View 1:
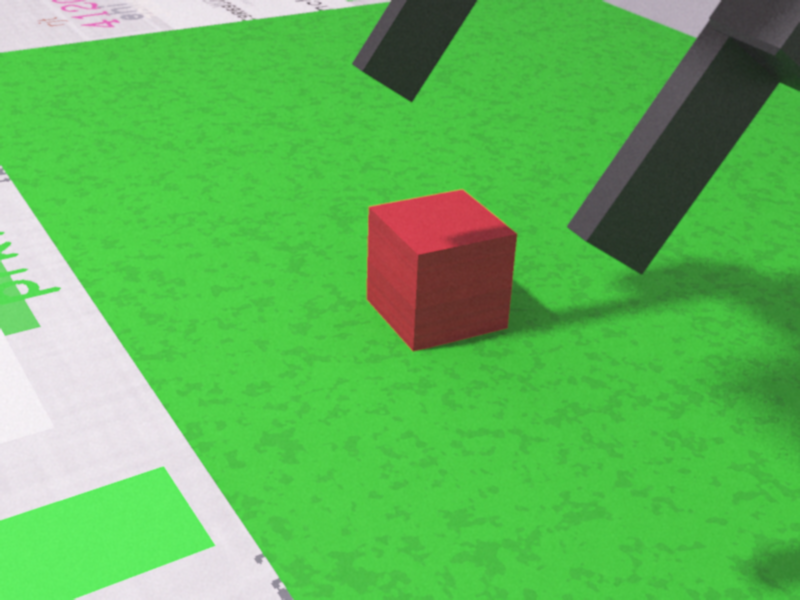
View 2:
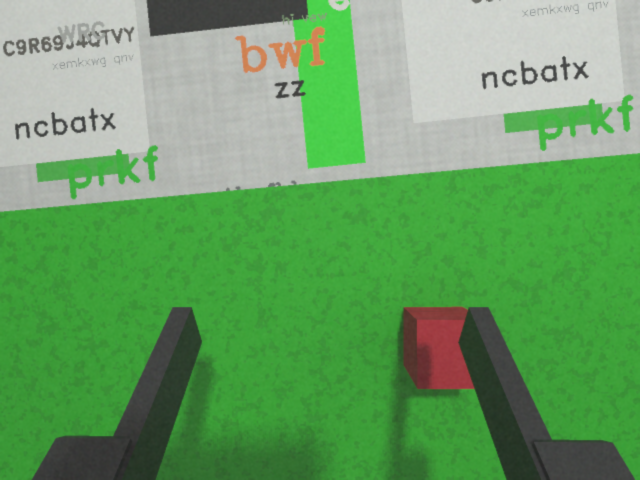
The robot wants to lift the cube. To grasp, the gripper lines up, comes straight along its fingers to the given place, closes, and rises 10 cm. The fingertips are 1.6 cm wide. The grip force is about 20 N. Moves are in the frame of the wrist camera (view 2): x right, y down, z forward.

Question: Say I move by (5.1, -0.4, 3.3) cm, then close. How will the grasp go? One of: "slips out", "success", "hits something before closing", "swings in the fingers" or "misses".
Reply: misses
